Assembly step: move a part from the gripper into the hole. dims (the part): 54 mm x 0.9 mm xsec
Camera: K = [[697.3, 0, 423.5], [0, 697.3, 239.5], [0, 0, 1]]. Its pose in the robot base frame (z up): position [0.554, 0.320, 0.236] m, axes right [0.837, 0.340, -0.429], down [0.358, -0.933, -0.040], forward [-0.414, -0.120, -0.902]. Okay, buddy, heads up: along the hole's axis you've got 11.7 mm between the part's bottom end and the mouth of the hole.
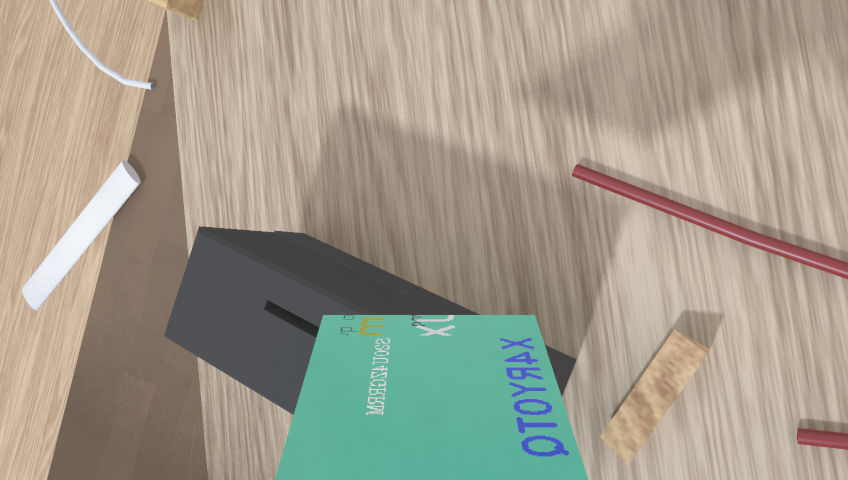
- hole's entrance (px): (337, 343)
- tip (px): (429, 315)
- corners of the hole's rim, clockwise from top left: (267, 299), (419, 380), (415, 391), (263, 309)
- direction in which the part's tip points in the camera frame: [0.00, -0.36, 0.93]
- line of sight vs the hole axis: 33 degrees
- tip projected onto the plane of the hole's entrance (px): (447, 313)
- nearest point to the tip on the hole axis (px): (314, 347)
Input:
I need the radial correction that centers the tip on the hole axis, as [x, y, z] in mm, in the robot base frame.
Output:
[-28.9, -22.0, 0.0]
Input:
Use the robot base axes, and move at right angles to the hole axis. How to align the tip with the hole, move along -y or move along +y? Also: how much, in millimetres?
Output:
-y, 22 mm
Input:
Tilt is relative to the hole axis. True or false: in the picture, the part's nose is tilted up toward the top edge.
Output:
True
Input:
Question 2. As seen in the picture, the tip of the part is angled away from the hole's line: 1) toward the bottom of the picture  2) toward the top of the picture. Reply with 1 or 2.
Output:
2
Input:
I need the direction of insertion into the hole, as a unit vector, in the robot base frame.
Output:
[0.00, 0.00, -1.00]
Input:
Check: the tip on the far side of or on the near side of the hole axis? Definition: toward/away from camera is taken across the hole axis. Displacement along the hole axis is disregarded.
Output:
near side
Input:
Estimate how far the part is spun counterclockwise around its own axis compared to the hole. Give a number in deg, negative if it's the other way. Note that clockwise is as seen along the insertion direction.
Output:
+17
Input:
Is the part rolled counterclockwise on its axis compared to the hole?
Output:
yes
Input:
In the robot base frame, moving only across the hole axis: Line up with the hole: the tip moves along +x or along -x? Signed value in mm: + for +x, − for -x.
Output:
-29
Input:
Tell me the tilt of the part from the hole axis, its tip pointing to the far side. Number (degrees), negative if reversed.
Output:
+21
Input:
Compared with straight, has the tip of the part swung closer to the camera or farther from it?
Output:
farther
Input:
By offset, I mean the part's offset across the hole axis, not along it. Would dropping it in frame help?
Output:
Yes
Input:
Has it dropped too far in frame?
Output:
No
